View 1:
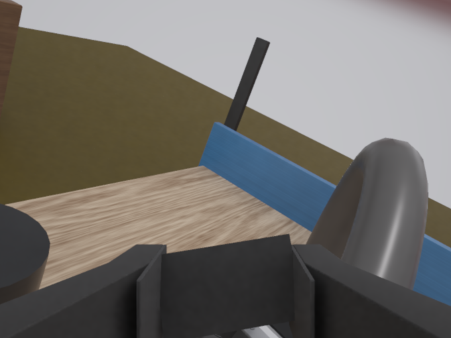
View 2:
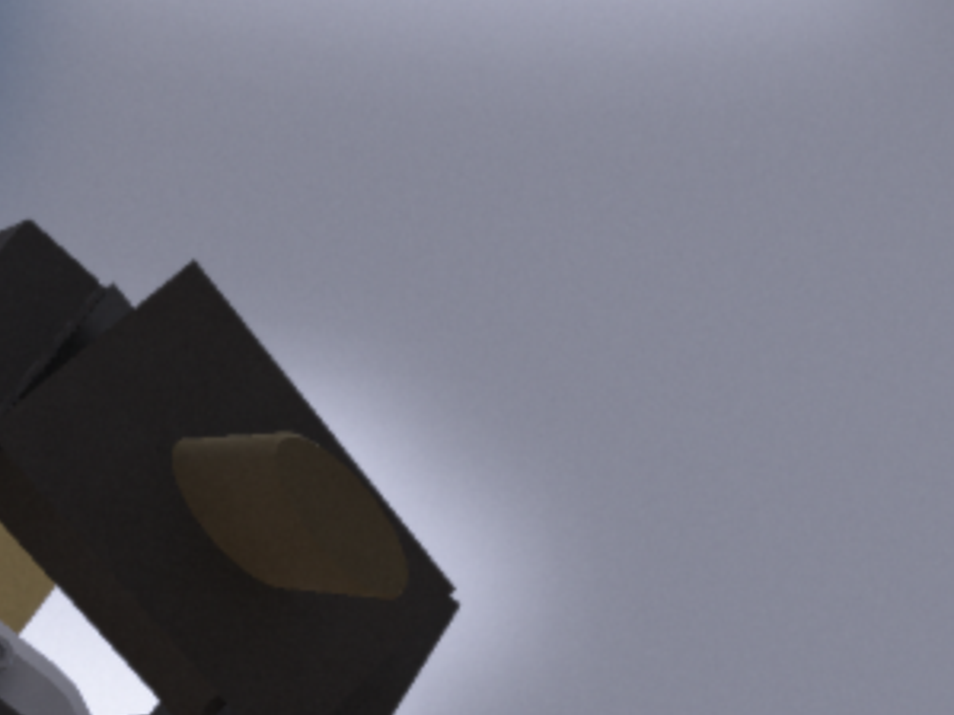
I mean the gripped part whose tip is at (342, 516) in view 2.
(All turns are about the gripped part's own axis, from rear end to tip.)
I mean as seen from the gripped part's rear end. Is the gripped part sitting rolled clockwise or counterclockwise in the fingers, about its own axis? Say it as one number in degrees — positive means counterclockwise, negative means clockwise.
9
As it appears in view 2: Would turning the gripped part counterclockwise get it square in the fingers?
yes
